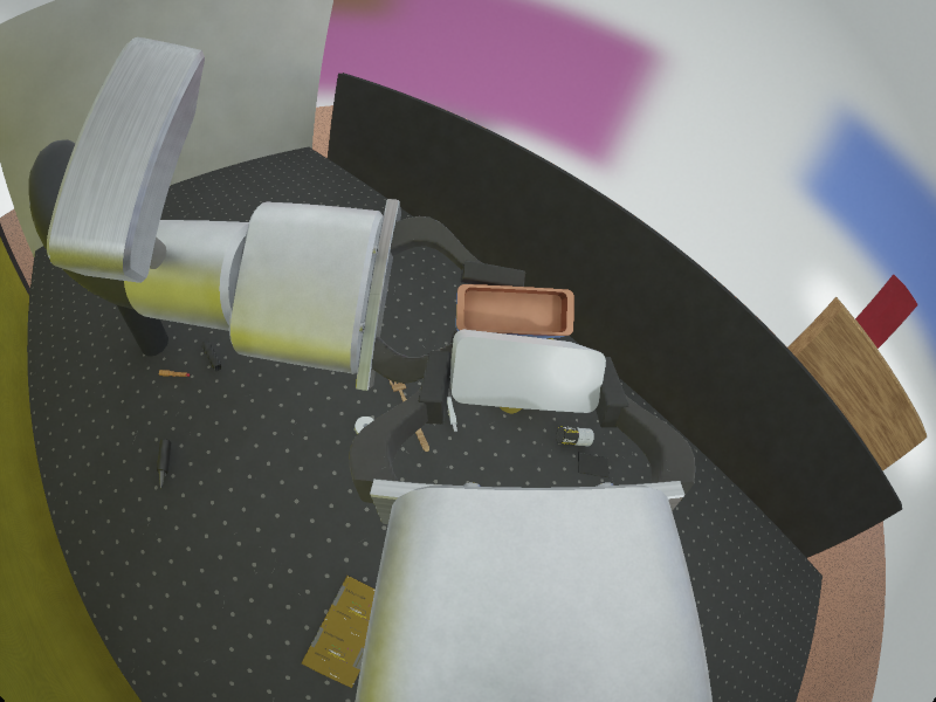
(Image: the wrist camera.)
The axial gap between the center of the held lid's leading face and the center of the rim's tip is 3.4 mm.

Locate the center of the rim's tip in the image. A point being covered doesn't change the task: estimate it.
(516, 309)
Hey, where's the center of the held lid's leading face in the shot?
(515, 362)
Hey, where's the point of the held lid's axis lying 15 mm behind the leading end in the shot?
(523, 369)
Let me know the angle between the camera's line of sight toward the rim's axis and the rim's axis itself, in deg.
10
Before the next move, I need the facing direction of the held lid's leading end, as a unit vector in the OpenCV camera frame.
[-0.08, -0.13, 0.99]
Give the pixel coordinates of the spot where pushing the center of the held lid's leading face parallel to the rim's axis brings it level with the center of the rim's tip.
(514, 362)
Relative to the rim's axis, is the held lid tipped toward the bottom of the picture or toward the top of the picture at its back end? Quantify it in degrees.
7° down
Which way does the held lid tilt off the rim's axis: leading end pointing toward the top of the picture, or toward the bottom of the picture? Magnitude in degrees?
7° up
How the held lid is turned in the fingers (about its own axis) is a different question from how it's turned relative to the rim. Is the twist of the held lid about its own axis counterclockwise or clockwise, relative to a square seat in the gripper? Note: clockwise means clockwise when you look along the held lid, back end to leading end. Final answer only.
Clockwise
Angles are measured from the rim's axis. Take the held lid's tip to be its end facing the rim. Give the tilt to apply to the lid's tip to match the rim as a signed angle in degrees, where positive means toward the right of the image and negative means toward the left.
+4°
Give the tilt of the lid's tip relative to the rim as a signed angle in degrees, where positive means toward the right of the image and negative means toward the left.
-4°
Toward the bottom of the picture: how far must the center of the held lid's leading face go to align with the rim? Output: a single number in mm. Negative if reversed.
-23
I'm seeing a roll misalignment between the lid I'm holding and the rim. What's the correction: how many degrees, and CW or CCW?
4° CCW
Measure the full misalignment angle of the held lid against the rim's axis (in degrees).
8
